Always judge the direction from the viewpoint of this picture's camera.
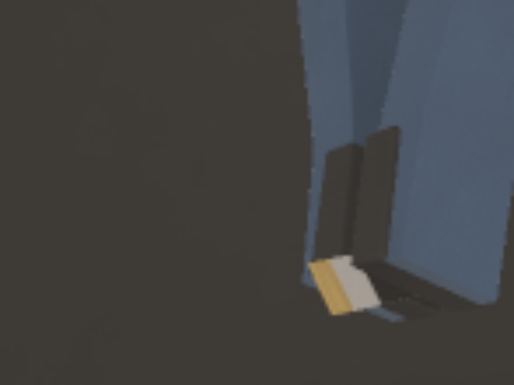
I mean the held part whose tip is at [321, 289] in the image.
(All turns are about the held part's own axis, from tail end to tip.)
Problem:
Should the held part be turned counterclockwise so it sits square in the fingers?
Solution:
No
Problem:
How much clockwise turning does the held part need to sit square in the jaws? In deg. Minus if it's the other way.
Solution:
15.4
